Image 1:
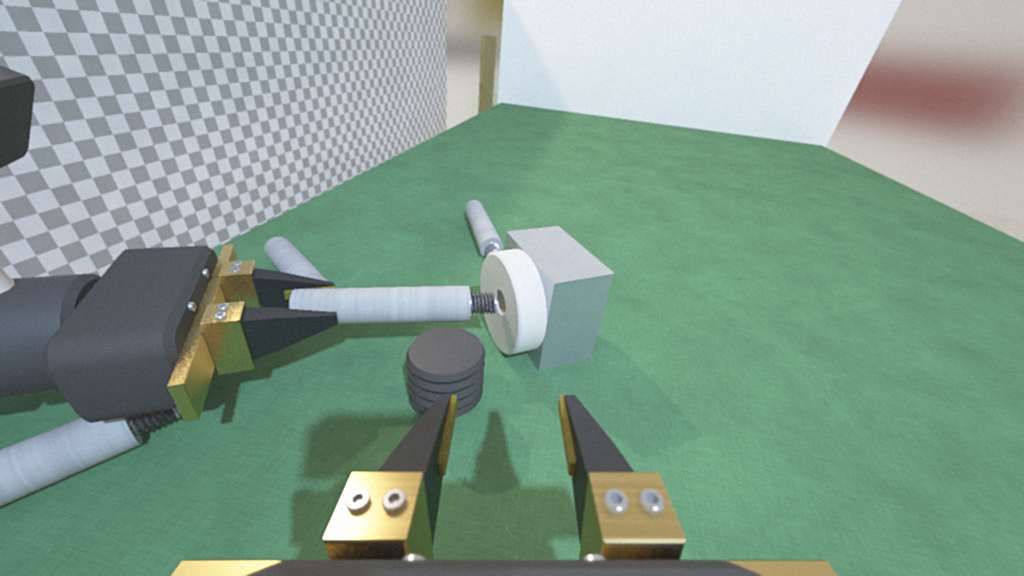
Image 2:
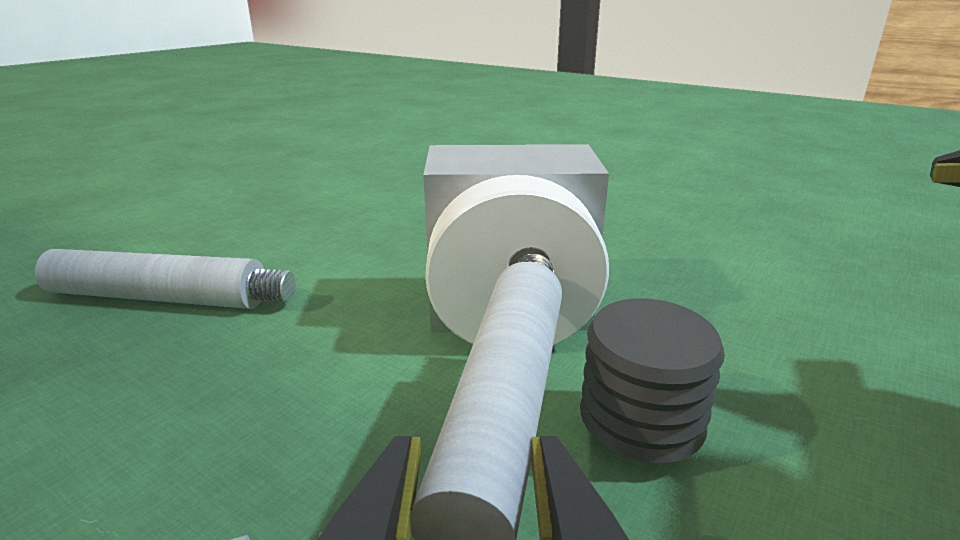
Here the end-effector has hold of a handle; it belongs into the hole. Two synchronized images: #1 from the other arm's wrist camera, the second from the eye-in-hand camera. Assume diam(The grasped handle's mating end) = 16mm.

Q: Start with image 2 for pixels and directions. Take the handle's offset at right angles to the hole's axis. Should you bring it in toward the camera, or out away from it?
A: Out away from it
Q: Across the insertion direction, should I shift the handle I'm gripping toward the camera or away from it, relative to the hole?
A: I should shift it away from the camera.
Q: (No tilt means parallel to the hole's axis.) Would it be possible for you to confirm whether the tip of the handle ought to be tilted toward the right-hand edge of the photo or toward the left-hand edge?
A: It ought to be tilted toward the left-hand edge.
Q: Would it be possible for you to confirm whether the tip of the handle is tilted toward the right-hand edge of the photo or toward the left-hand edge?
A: It is tilted toward the right-hand edge.
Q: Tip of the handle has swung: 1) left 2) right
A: 2
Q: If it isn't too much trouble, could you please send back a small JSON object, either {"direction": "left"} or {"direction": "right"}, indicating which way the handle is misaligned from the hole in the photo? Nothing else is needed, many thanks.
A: {"direction": "right"}
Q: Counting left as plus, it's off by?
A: -1.5 mm
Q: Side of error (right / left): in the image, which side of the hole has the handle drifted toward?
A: Right
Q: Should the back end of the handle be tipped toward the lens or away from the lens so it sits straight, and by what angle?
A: Away from the lens, 4°
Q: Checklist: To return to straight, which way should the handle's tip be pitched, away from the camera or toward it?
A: The tip should be pitched 4° toward the camera.
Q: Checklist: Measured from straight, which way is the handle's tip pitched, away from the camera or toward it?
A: The tip is pitched 4° away from the camera.
